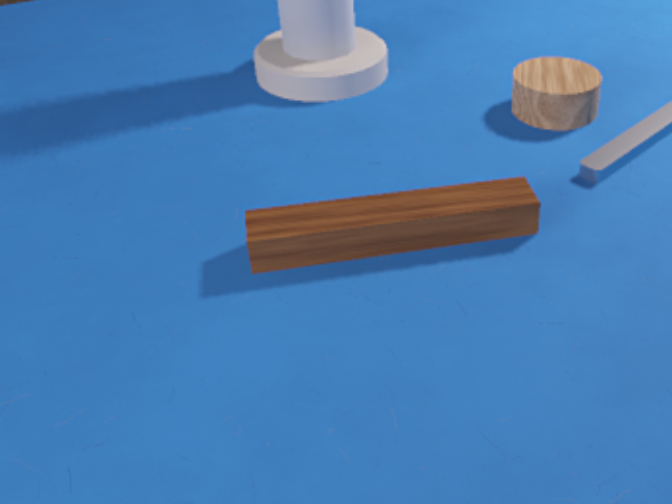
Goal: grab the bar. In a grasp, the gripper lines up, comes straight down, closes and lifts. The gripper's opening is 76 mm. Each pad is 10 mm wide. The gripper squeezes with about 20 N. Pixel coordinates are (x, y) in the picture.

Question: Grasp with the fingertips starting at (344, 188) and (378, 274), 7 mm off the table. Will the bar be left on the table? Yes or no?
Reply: No
